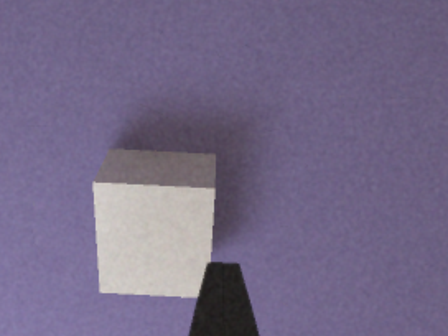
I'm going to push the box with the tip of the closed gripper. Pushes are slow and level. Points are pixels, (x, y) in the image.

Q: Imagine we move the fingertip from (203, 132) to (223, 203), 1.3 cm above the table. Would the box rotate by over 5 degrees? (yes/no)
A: yes
